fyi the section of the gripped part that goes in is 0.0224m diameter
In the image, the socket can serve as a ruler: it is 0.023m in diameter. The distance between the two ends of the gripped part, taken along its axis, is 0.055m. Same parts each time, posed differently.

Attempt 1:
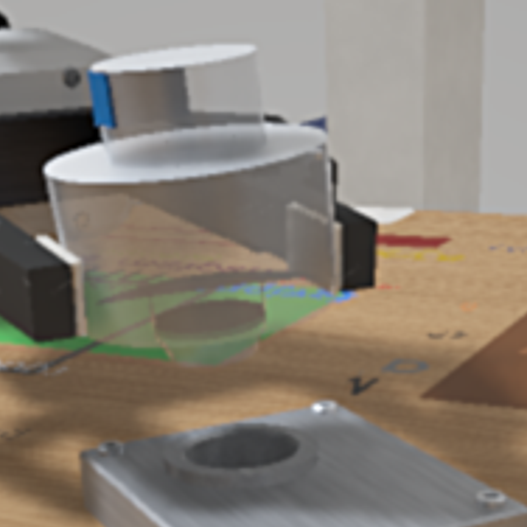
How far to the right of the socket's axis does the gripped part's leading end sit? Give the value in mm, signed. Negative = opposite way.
-4.2
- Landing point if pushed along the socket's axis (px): (220, 446)
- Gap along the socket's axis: 19.4 mm

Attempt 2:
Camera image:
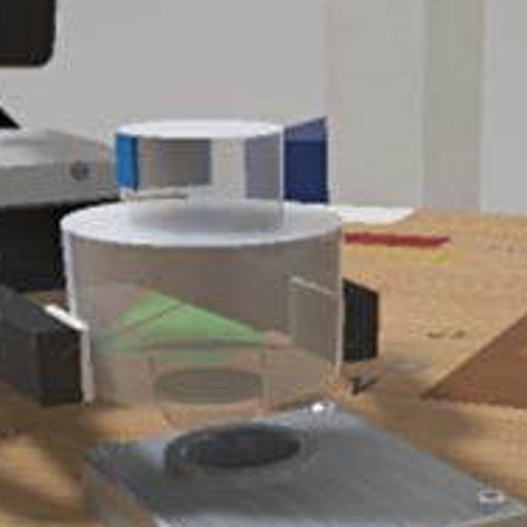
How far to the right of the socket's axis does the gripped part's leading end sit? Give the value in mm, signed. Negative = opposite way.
-6.0
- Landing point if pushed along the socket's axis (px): (211, 454)
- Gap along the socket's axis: 7.3 mm

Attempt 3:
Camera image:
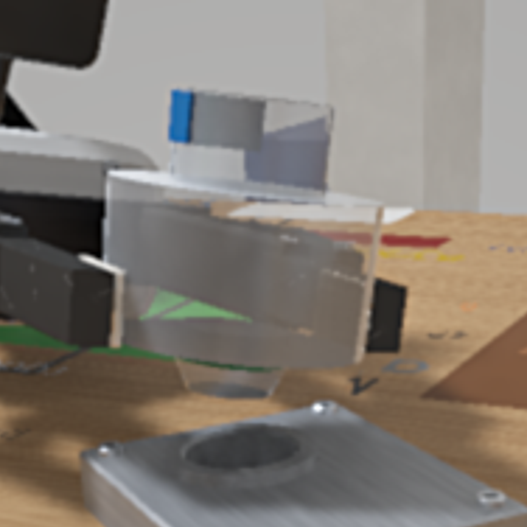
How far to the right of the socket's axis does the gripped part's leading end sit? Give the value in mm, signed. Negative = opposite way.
-1.9
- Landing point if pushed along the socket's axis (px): (231, 449)
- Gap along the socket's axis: 12.4 mm

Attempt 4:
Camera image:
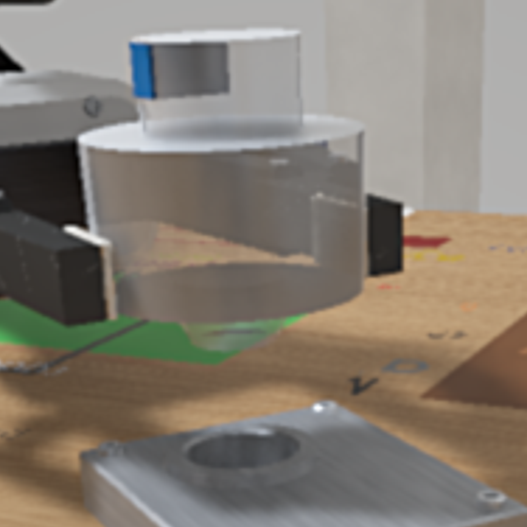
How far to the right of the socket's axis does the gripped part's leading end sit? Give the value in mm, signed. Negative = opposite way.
0.0
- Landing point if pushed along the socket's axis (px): (240, 448)
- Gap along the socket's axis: 22.5 mm

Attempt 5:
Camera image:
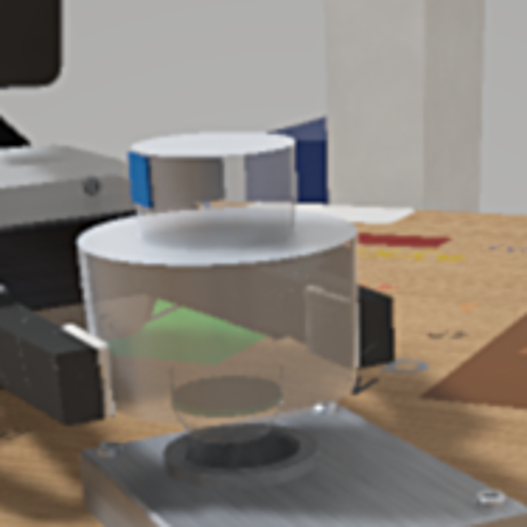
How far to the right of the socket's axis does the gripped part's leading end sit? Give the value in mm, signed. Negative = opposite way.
-2.2
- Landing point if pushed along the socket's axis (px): (230, 450)
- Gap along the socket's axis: 4.4 mm
